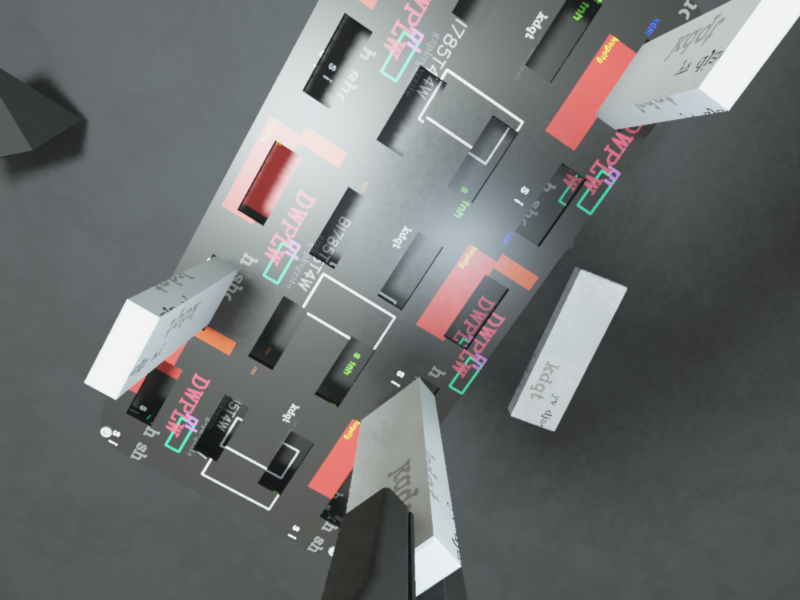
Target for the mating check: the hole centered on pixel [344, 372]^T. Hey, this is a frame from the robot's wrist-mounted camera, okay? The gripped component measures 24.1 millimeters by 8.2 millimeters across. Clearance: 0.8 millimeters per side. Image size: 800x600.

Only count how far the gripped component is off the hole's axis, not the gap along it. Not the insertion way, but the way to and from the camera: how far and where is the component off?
3.3 mm too far from the camera

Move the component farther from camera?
No

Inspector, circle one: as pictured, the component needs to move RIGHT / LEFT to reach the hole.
Left

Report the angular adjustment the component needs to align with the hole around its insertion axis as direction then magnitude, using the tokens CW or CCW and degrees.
CCW 19

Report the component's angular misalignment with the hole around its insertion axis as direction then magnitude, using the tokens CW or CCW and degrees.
CW 19
